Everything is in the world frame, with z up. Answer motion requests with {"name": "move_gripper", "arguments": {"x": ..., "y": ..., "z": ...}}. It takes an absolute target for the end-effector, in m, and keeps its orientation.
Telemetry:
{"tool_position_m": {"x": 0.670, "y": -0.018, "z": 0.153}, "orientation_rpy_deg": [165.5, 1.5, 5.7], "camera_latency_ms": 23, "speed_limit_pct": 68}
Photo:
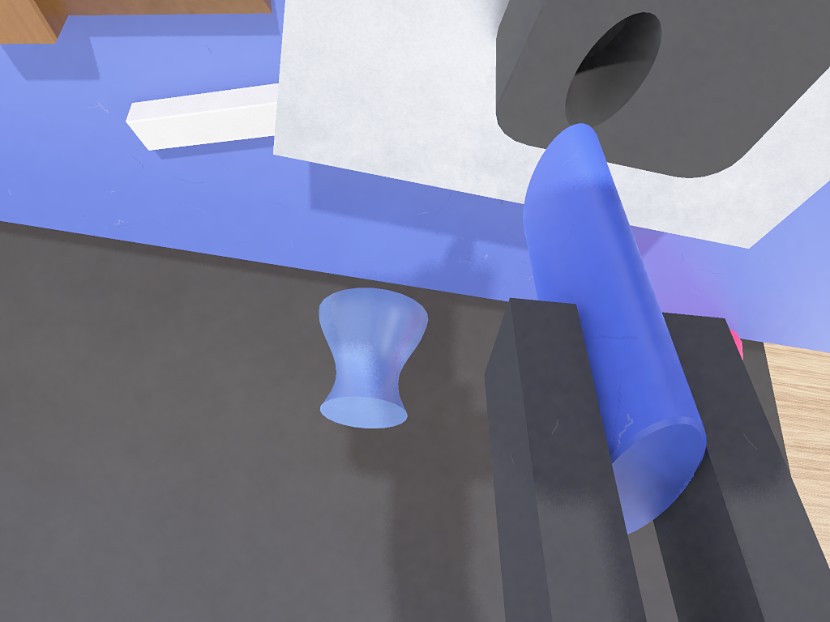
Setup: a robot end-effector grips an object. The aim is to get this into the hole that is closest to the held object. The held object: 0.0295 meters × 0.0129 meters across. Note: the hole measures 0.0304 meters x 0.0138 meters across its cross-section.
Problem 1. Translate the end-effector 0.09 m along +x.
{"name": "move_gripper", "arguments": {"x": 0.760, "y": -0.018, "z": 0.153}}
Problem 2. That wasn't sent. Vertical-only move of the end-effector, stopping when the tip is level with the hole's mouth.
{"name": "move_gripper", "arguments": {"x": 0.670, "y": -0.018, "z": 0.131}}
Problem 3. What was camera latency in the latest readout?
23 ms
